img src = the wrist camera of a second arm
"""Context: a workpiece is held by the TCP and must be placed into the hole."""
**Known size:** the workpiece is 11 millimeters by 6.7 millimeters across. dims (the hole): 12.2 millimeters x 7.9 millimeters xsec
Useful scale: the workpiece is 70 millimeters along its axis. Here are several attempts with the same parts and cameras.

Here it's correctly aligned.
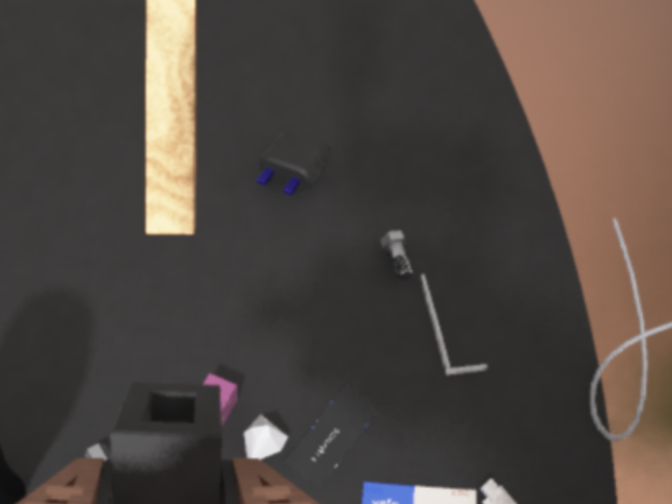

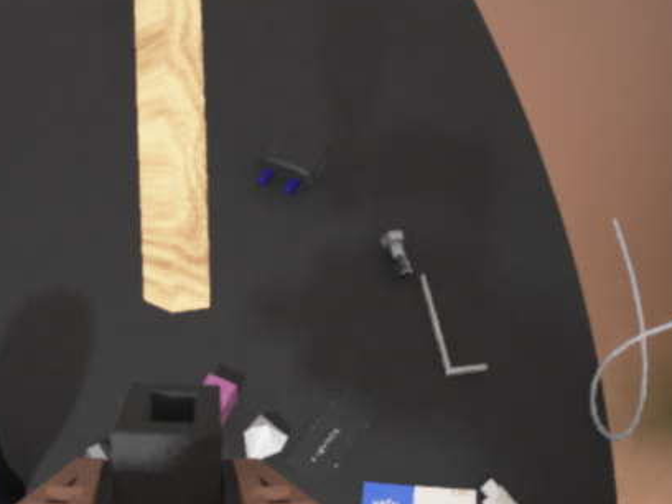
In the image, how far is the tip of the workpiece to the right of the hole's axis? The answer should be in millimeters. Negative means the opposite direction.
0.7
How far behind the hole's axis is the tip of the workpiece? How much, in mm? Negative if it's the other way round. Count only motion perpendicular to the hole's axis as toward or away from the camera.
7.2
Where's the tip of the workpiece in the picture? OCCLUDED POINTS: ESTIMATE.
x=175, y=303
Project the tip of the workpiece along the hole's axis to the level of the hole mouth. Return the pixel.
x=175, y=389

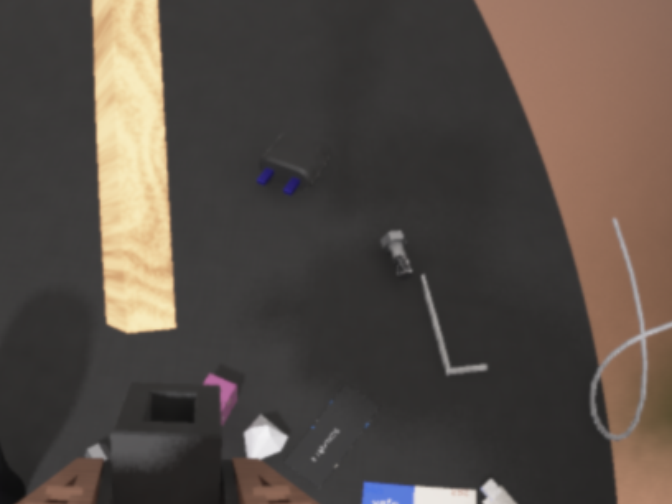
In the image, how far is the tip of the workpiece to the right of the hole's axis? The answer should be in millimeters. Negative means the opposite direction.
-4.8
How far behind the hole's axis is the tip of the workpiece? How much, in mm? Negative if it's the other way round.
-8.5
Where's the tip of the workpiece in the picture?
x=139, y=325
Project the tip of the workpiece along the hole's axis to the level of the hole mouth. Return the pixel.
x=140, y=428

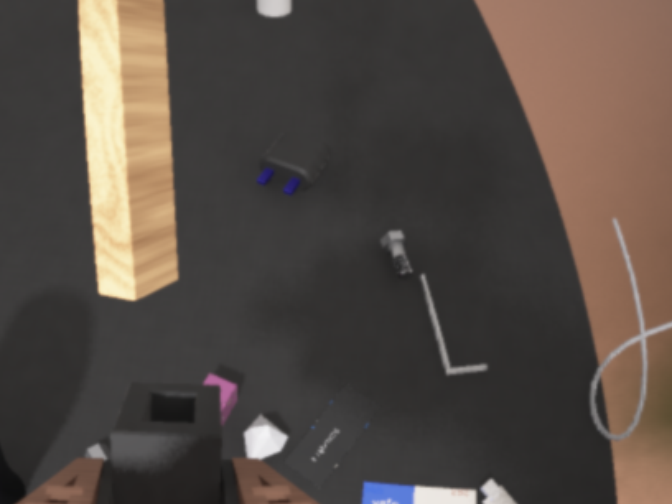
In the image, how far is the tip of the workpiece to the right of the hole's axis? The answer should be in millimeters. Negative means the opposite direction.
-4.9
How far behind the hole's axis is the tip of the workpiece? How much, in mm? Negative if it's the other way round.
-1.4
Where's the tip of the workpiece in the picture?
x=139, y=286
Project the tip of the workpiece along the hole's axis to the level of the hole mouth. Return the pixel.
x=140, y=409

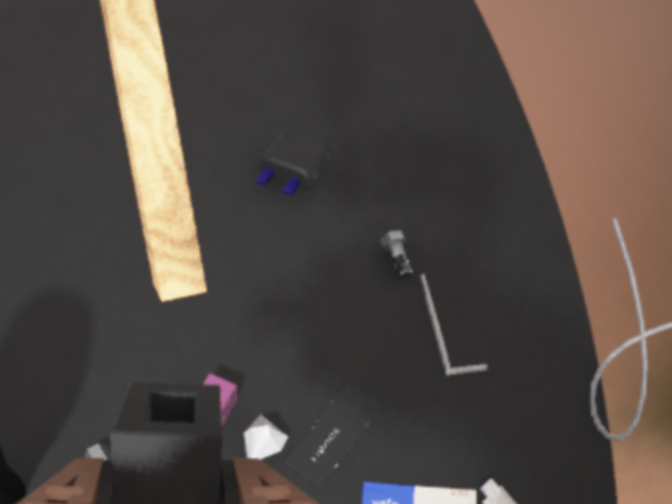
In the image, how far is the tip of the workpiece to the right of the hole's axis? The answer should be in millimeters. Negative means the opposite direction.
1.1
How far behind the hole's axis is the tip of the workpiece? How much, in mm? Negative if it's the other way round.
1.2
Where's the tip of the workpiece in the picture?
x=178, y=287
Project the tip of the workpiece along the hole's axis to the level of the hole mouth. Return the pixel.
x=177, y=403

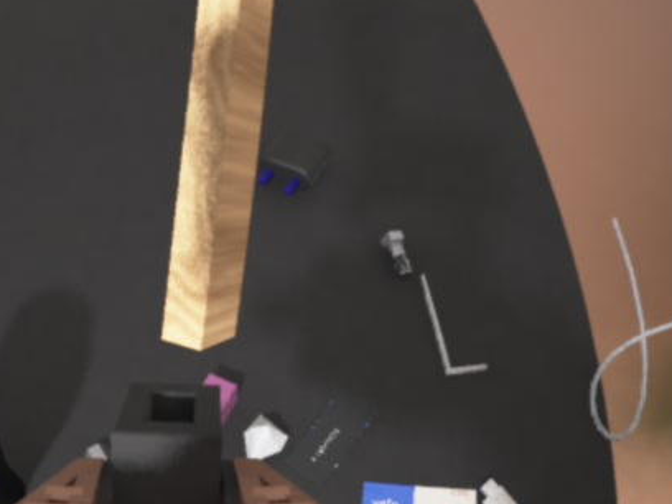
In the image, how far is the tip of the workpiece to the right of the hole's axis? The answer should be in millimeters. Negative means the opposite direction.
4.4
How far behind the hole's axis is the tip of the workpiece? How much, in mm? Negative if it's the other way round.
-0.6
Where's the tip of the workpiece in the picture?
x=199, y=337
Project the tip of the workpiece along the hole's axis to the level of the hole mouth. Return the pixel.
x=198, y=407

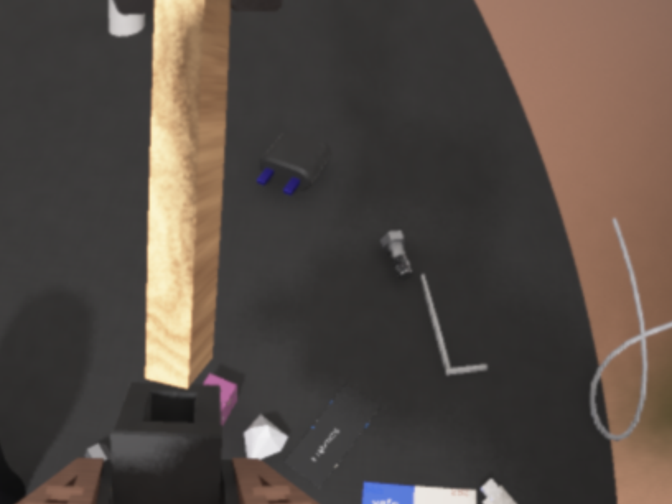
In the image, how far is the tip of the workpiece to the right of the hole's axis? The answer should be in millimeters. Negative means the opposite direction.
1.4
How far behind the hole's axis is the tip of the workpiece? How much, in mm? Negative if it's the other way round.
-1.9
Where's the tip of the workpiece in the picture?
x=180, y=367
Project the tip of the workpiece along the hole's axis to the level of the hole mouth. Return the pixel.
x=179, y=410

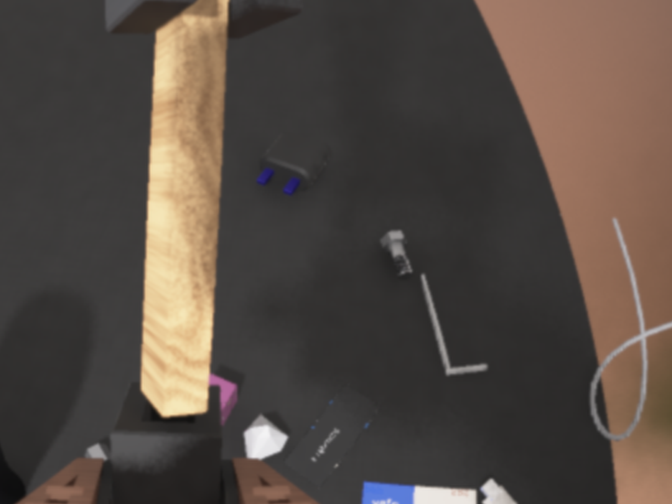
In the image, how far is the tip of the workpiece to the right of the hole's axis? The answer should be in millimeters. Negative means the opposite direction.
0.2
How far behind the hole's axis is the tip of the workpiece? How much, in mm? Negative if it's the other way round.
-4.9
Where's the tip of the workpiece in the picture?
x=172, y=400
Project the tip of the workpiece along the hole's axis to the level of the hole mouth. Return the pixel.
x=172, y=418
